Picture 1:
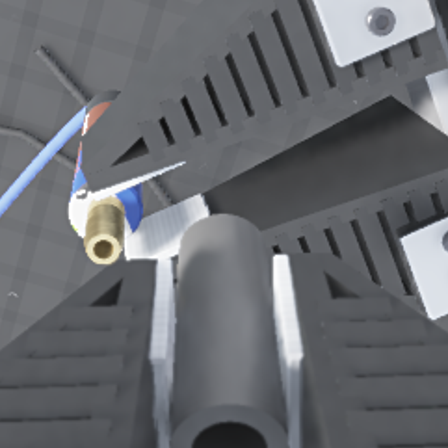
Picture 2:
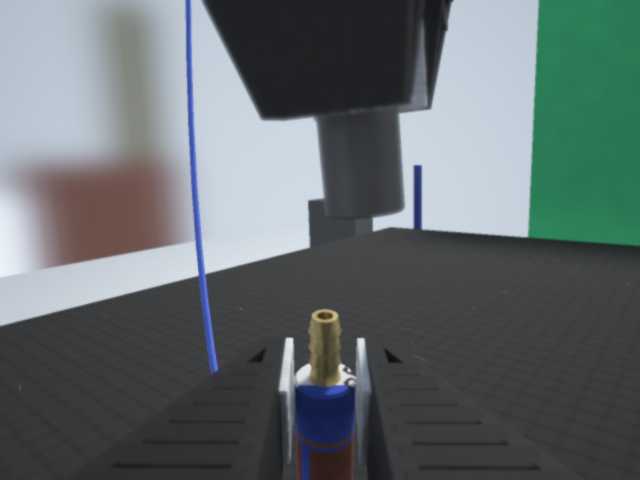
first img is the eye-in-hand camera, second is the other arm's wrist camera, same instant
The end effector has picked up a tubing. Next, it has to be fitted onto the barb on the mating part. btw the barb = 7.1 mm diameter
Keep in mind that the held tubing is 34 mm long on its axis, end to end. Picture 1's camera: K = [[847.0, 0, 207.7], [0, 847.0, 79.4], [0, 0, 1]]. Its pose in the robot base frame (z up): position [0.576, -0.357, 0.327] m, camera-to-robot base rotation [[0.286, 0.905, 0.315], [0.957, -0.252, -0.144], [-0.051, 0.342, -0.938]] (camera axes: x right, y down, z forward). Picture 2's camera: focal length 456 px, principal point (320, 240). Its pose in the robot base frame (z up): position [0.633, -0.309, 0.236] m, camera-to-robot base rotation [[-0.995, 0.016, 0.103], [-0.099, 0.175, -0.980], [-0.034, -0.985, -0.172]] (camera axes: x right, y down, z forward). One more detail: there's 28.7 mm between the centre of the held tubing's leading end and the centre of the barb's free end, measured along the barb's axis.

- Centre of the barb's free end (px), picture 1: (103, 249)
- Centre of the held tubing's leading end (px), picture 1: (222, 250)
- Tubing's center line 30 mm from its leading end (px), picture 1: (228, 420)
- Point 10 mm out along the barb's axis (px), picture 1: (101, 277)
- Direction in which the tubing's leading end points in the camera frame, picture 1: [-0.01, -0.39, 0.92]
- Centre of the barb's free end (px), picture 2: (325, 315)
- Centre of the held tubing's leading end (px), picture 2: (365, 212)
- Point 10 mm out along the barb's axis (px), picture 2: (325, 272)
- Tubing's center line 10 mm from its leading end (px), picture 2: (359, 143)
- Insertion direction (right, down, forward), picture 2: [0.00, 0.94, 0.33]
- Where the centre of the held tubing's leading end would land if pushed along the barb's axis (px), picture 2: (360, 375)
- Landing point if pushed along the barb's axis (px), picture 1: (204, 173)
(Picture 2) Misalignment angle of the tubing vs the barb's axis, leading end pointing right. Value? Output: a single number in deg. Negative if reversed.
6
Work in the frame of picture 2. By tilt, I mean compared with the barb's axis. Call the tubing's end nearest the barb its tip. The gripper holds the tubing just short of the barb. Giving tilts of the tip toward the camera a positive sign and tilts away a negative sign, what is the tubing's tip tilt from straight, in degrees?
+7°
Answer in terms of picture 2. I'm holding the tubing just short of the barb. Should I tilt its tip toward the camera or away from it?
Away from the camera.
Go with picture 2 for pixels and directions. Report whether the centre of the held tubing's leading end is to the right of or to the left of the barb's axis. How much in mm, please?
Right, 6.8 mm
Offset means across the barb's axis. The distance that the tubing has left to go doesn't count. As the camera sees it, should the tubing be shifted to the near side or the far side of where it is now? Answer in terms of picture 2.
the far side
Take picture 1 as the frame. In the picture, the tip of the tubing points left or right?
right
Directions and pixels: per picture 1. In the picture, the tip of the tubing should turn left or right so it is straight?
left
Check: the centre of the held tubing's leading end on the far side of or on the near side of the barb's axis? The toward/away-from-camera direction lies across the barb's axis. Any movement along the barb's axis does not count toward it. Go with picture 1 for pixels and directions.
Near side
